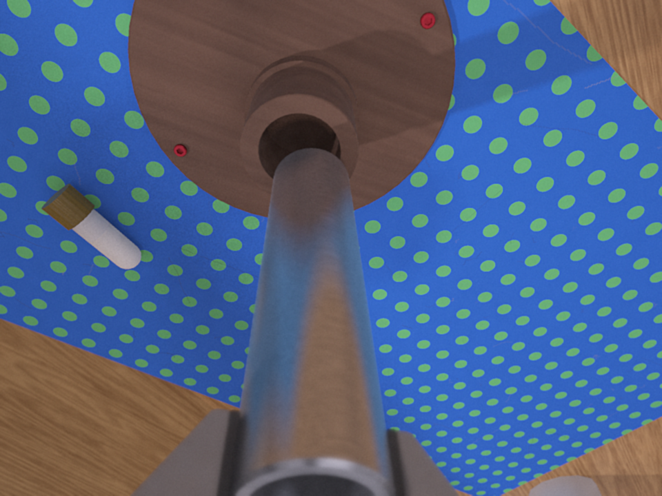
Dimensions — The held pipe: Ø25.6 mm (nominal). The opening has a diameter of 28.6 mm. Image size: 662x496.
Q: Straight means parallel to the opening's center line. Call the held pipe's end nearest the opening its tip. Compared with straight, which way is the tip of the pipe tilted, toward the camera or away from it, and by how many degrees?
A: Away from the camera, 3°
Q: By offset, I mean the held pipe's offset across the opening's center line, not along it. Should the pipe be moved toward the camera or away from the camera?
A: toward the camera
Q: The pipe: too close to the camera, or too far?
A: Too far
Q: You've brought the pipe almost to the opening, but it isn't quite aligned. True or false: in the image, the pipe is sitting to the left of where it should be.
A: False
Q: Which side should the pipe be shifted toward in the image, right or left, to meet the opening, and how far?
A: Left, 4 mm
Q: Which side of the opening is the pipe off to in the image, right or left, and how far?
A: Right, 4 mm
